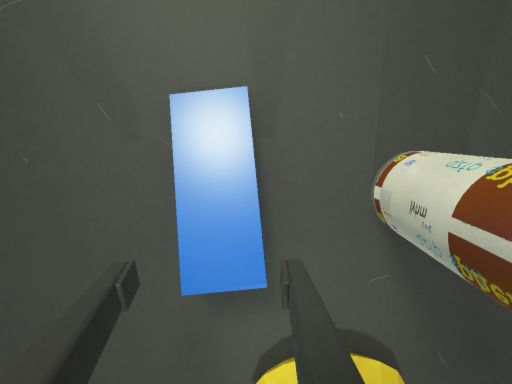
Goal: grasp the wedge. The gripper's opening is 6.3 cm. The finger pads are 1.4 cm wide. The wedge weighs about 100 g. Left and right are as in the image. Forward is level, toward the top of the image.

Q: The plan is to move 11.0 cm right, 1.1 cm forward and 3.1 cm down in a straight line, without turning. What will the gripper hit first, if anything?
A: The can
